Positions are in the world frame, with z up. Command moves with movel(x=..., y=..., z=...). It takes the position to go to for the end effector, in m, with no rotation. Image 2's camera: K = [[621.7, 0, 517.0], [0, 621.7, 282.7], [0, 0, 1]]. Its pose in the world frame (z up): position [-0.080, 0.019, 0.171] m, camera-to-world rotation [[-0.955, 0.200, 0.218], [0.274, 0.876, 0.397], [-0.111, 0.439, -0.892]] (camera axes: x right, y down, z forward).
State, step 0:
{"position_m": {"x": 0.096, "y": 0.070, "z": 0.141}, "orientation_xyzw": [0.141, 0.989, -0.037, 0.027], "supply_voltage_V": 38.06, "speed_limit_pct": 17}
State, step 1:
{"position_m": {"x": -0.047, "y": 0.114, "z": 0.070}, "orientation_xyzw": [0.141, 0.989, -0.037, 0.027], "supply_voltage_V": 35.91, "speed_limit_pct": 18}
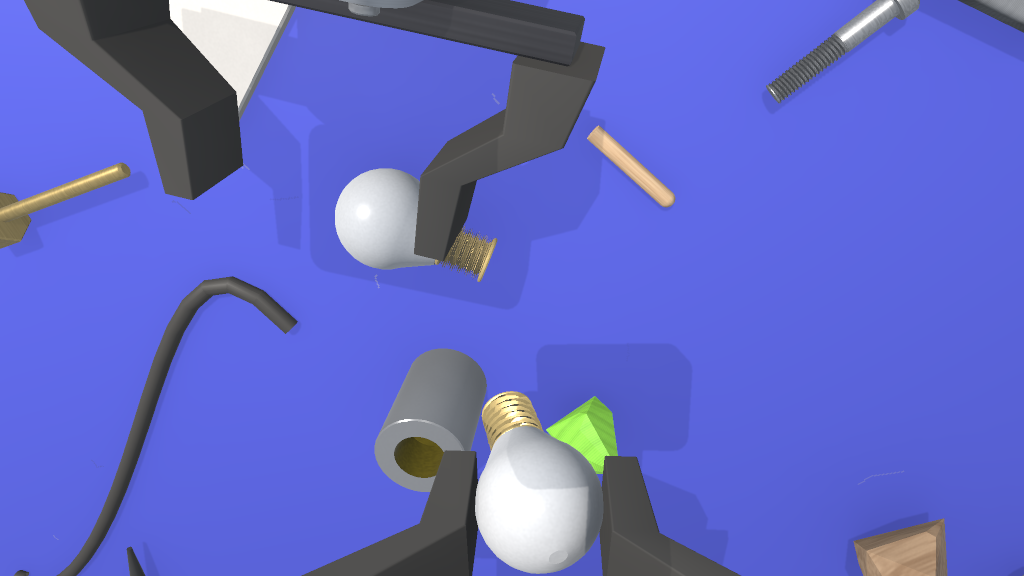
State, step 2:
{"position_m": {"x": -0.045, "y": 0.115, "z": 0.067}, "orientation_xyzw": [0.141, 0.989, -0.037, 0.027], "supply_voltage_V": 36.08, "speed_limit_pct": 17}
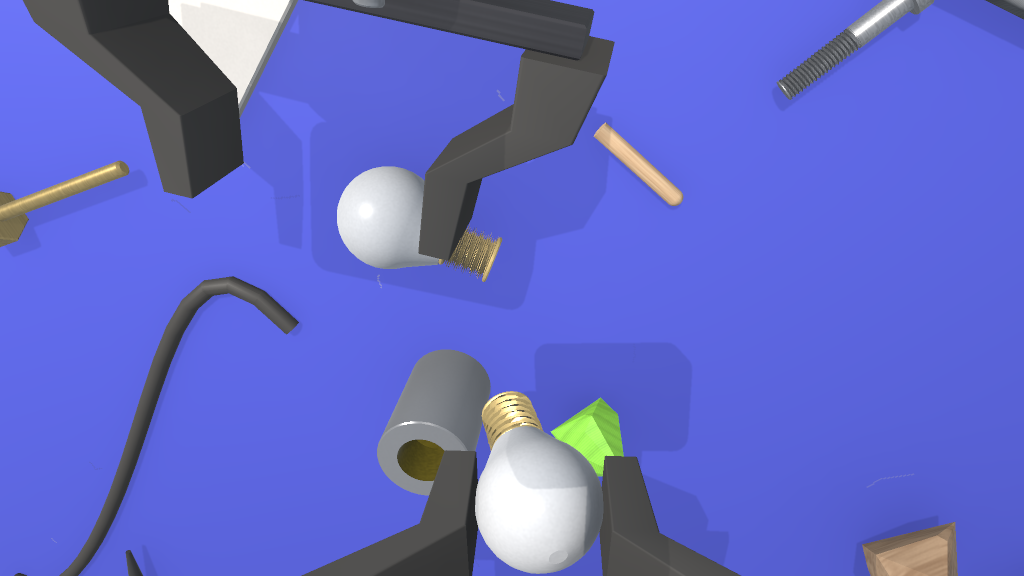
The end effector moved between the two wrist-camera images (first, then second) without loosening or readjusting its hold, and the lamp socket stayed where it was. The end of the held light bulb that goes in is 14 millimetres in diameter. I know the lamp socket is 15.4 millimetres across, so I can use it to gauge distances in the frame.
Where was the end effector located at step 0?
{"x": 0.096, "y": 0.070, "z": 0.141}
